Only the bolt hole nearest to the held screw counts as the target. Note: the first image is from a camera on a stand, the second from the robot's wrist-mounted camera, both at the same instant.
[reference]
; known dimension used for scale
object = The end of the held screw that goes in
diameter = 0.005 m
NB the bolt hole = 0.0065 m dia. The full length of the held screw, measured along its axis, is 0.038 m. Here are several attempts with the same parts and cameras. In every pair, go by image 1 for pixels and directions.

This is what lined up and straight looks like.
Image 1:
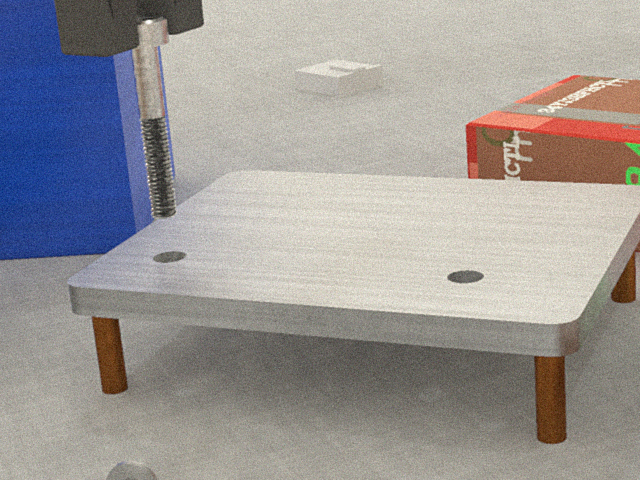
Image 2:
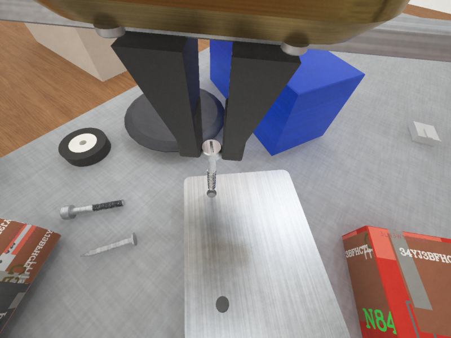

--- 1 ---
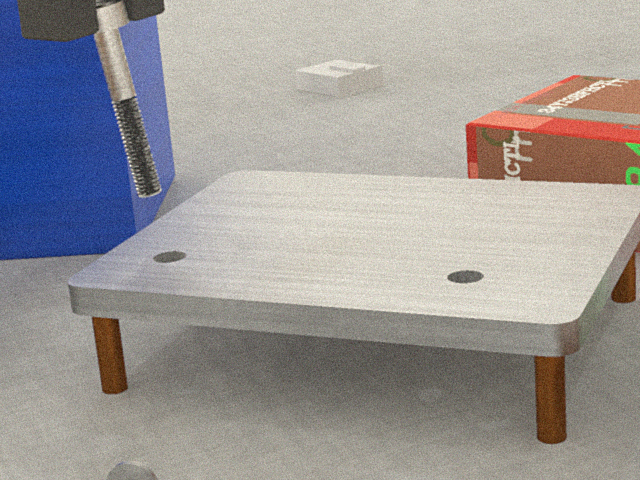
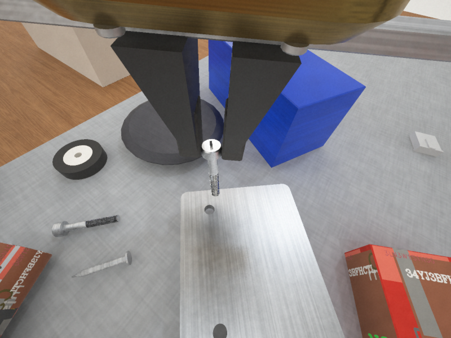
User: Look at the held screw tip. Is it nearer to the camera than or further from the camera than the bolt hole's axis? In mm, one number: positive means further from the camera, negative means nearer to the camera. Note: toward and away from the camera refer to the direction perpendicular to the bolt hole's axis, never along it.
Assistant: +6.1
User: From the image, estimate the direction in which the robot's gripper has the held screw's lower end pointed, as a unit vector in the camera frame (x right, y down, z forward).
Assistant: [0.22, 0.92, 0.32]

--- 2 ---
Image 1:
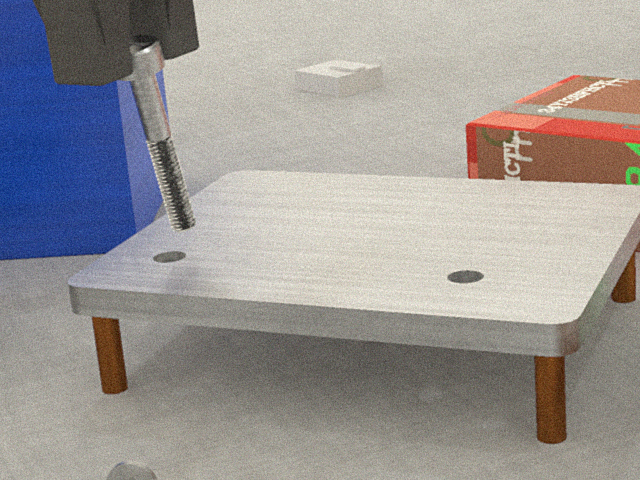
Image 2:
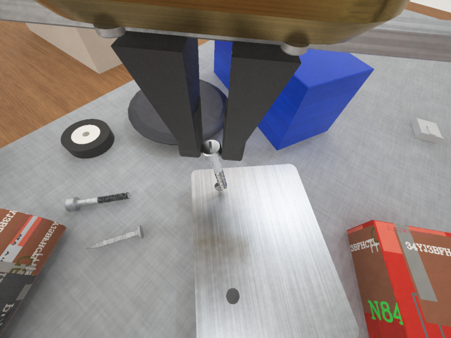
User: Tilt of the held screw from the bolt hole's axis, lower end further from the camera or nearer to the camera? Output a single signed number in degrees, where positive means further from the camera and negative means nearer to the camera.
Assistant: +10
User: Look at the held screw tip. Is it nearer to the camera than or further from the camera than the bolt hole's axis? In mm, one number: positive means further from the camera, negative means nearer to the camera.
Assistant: +0.1
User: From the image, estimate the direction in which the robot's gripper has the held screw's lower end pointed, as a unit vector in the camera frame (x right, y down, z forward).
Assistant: [0.20, 0.85, 0.49]

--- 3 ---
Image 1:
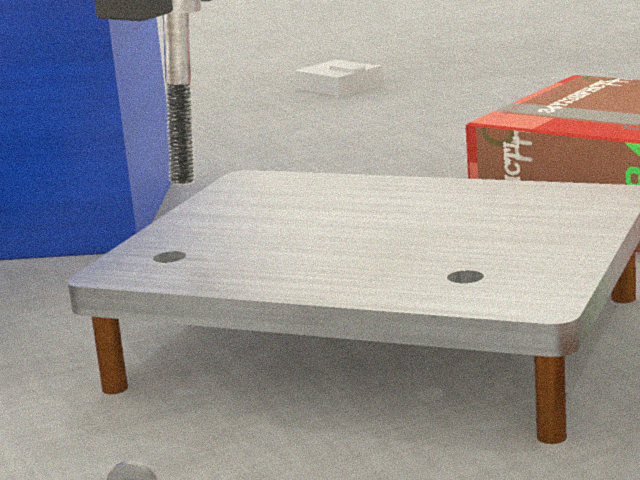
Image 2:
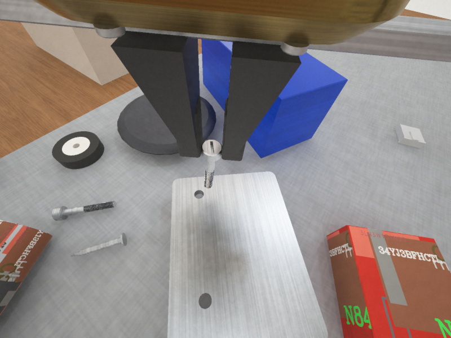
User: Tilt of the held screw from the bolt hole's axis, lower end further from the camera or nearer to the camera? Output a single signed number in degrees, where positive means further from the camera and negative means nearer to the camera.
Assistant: -1
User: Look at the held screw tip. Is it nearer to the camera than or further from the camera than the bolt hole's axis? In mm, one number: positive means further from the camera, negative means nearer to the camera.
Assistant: +4.8
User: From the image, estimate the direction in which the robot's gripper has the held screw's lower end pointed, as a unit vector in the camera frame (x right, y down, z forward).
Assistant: [0.01, 0.96, 0.30]

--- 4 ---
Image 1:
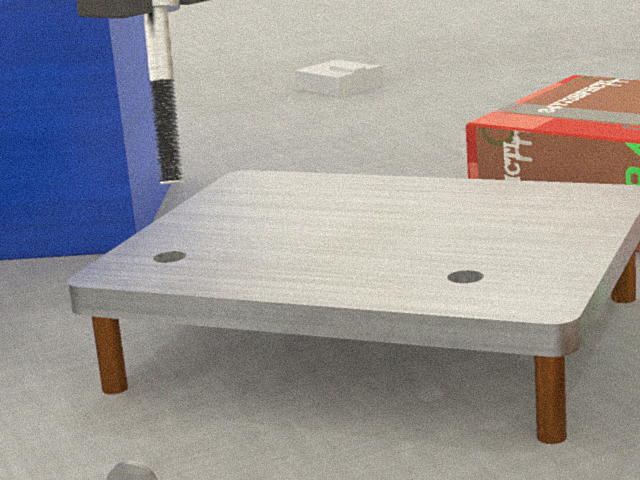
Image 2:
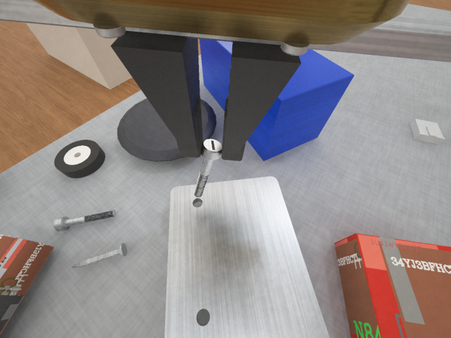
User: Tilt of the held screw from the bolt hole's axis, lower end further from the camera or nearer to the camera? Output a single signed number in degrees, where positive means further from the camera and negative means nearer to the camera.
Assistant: -19
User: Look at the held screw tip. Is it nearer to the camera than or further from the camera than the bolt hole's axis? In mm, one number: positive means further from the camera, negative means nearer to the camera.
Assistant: +1.0
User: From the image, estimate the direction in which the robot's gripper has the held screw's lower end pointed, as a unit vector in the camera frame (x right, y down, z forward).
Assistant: [0.10, 1.00, 0.00]

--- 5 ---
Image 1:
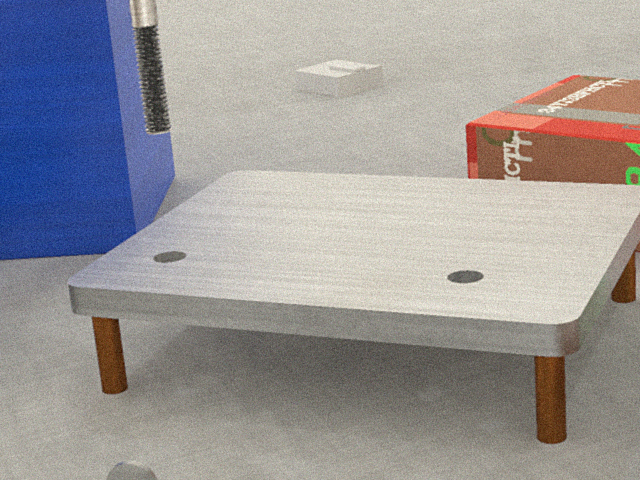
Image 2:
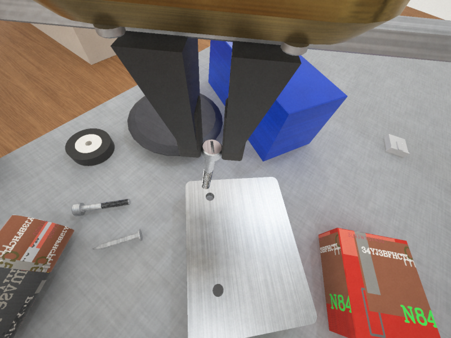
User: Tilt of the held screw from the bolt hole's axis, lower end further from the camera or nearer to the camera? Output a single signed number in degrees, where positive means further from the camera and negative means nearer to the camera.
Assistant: -3
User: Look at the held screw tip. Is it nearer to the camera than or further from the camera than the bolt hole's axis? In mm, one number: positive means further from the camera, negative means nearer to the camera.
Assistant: -5.5
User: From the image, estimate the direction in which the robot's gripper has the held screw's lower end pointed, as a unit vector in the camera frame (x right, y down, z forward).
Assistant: [0.09, 0.96, 0.27]
